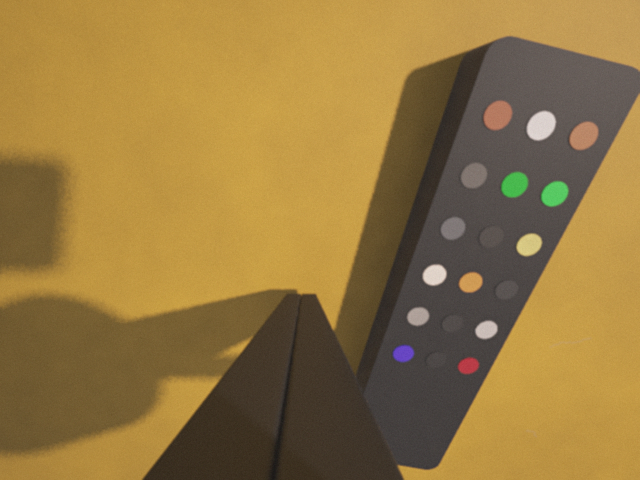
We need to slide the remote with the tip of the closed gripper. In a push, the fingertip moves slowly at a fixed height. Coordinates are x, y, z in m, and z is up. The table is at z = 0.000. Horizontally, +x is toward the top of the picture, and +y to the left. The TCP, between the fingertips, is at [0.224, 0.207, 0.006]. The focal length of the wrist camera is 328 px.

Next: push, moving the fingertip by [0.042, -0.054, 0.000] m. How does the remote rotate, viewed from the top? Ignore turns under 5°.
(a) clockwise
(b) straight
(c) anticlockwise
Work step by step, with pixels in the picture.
The push goes from [302, 306] to [469, 194].
In the picture, it goes mostly right.
The center of mass is at [448, 299].
The push's line passes above the center of mass.
Pushing right, above the center of mass, turns it clockwise.
Answer: a

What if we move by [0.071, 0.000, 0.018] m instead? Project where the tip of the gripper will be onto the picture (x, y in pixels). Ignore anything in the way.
[290, 93]

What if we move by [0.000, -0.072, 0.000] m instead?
[499, 308]
